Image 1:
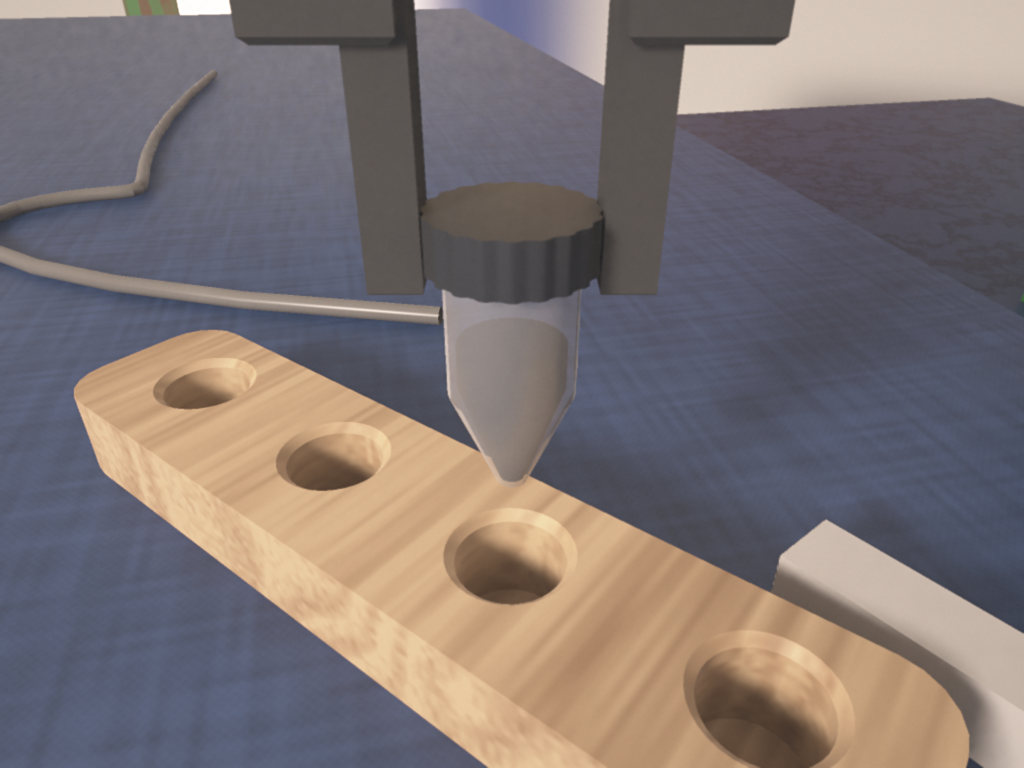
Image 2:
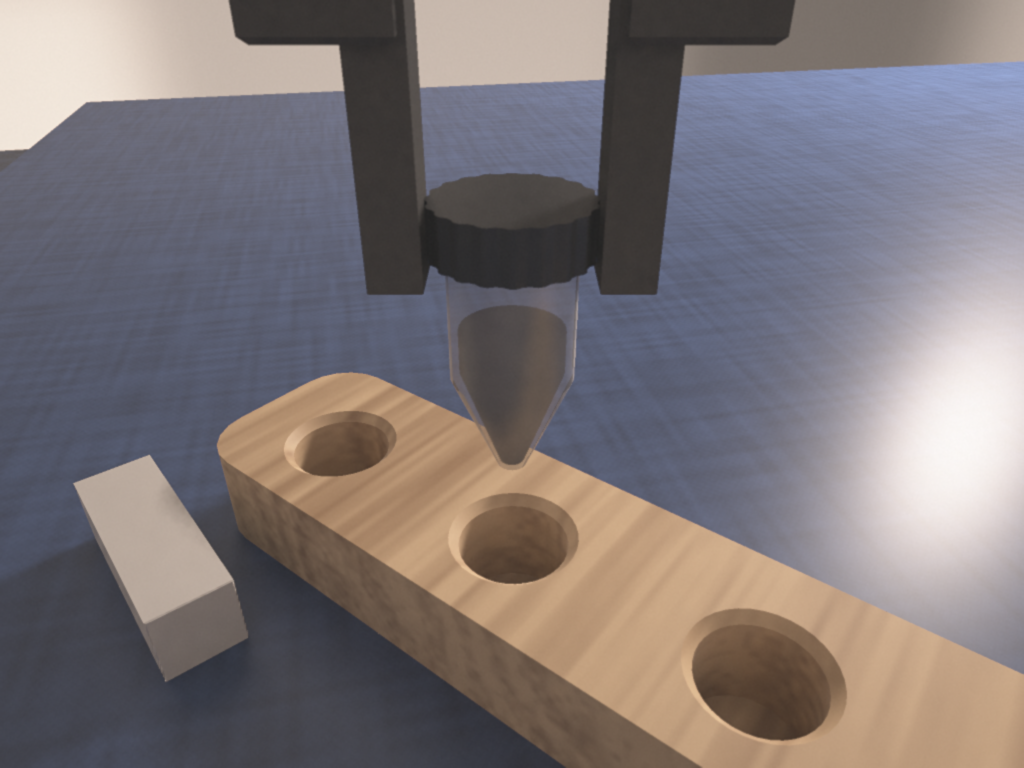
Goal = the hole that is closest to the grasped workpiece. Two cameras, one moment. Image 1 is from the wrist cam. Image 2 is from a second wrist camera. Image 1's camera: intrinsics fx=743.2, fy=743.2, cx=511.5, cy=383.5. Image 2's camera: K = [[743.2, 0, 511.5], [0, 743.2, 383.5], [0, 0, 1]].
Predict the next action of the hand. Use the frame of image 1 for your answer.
It's lined up and straight, so guide it straight in.
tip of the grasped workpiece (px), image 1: [511, 477]
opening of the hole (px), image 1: [510, 553]
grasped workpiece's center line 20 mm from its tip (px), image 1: [511, 374]
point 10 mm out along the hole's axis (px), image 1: [510, 510]
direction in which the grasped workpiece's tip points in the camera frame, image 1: [0.00, 0.85, 0.53]
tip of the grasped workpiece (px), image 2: [512, 461]
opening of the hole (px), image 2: [513, 535]
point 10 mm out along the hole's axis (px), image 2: [513, 493]
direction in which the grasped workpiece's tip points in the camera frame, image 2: [0.00, 0.85, 0.53]
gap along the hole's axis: 17.0 mm
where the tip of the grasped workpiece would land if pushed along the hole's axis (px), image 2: [512, 535]
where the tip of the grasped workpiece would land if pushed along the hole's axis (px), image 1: [511, 553]
